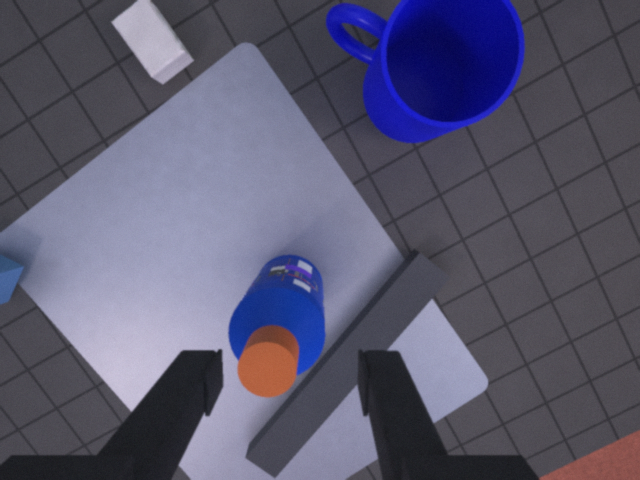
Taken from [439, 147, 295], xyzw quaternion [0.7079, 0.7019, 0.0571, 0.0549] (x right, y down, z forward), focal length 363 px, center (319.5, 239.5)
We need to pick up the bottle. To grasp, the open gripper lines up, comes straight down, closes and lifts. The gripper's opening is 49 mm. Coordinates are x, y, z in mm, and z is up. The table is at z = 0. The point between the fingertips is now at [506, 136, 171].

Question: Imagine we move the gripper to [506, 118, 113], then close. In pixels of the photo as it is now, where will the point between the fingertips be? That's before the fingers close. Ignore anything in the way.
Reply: [264, 311]

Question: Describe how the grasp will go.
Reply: A finger catches its edge, and pushes it aside.

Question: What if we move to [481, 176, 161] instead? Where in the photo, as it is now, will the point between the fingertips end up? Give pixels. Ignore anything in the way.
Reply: [395, 291]

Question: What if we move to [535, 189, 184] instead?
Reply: [442, 465]

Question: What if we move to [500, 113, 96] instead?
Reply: [258, 291]

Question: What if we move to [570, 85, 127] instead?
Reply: [199, 441]
